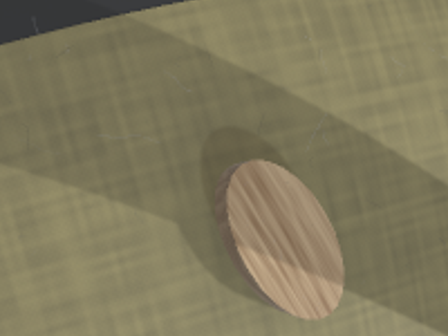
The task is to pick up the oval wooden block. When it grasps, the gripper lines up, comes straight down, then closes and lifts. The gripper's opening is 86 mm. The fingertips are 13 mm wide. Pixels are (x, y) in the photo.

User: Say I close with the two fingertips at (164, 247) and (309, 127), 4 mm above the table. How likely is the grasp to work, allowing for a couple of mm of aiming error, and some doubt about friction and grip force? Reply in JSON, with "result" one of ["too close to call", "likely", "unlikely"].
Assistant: {"result": "likely"}
